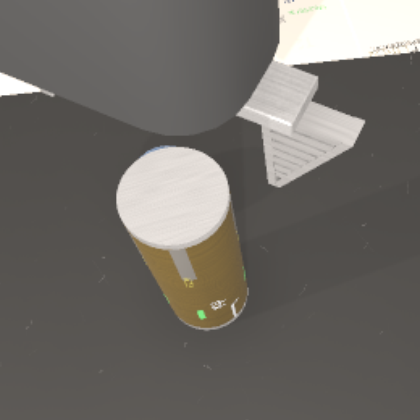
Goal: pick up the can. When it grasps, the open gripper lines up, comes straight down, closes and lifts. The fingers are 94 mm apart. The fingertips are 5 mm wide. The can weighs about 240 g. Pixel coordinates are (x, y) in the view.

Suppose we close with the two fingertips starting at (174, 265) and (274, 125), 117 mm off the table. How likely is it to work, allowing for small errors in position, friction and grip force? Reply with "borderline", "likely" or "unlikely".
unlikely
